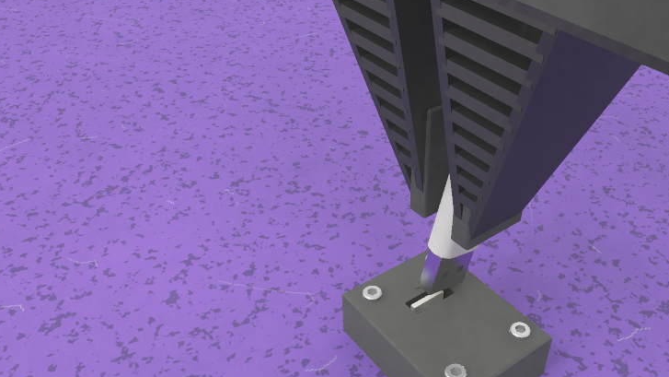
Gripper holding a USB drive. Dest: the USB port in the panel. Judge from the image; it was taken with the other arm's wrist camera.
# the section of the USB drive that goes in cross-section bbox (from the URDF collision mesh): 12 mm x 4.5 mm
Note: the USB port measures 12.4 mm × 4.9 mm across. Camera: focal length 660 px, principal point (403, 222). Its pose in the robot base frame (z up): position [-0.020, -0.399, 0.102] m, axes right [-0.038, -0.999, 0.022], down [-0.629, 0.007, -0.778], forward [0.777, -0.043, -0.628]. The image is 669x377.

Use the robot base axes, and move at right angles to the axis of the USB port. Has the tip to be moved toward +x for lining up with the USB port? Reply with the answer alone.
no
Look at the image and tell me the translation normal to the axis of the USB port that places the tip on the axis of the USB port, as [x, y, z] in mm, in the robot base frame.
[-2.6, 2.8, 0.0]
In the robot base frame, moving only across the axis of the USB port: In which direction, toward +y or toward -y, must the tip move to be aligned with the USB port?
+y
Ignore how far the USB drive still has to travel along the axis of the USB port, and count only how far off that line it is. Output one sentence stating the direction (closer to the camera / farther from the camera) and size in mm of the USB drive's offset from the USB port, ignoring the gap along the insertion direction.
The USB drive is 3 mm farther from the camera.
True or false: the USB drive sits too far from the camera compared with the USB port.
True
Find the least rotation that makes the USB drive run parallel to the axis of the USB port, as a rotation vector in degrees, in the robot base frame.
[-12, -4, 0]
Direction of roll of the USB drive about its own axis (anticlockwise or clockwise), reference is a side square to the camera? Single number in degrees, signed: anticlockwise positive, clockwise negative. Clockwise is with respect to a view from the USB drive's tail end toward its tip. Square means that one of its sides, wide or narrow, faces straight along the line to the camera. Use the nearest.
-36
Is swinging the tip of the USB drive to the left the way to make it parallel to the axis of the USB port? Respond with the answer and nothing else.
no
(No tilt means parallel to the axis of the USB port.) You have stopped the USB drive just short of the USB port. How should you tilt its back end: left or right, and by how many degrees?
Left, 11°
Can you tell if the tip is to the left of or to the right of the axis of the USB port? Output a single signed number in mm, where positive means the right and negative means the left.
+2
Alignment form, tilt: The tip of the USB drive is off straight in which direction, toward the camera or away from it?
The tip is off straight by 6° toward the camera.
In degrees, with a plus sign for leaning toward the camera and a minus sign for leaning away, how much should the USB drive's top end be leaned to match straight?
+6°
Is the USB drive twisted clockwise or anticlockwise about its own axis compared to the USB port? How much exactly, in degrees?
anticlockwise, 1°
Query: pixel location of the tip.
(440, 283)
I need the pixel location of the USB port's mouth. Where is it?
(429, 297)
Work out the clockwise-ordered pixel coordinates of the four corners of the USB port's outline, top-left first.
(404, 303), (442, 282), (454, 292), (417, 314)
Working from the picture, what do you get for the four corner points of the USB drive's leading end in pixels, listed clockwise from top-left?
(417, 285), (451, 272), (463, 282), (429, 296)
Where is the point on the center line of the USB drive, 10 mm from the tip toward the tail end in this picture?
(451, 252)
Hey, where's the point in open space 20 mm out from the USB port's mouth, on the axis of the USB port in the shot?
(434, 236)
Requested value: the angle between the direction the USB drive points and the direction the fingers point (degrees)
12°
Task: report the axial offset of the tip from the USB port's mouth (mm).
2 mm
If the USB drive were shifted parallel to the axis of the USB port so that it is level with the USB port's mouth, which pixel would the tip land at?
(440, 290)
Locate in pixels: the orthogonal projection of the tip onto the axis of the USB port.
(430, 291)
